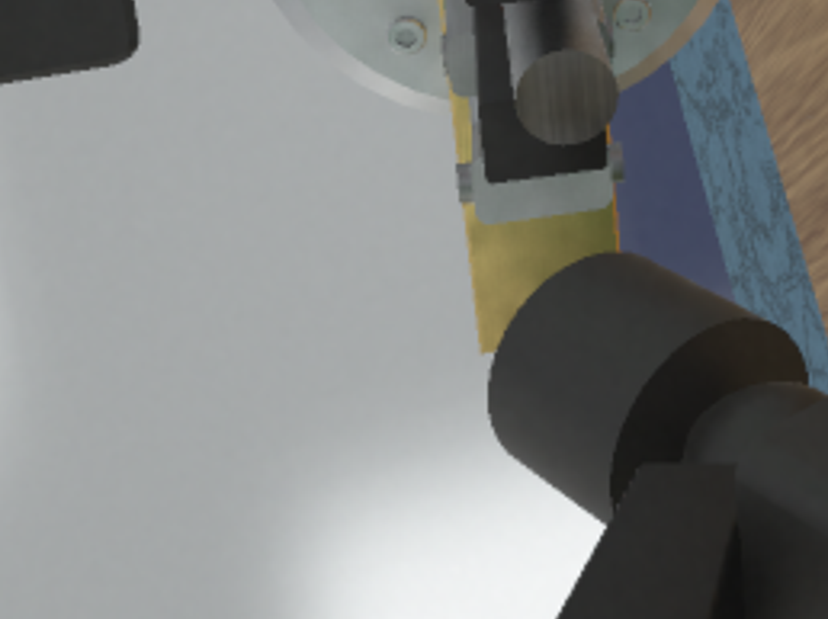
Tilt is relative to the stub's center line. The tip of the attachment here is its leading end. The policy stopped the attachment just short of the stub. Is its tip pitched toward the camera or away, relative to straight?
Its tip is pitched toward the camera.

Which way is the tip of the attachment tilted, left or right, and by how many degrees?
Left, 29 degrees

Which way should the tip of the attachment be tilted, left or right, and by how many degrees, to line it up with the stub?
Right, 29 degrees

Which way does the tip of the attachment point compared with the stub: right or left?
Left

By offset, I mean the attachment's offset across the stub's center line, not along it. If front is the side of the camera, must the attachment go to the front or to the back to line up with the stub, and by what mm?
To the front, 20 mm.

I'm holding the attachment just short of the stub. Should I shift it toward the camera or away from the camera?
I should shift it toward the camera.
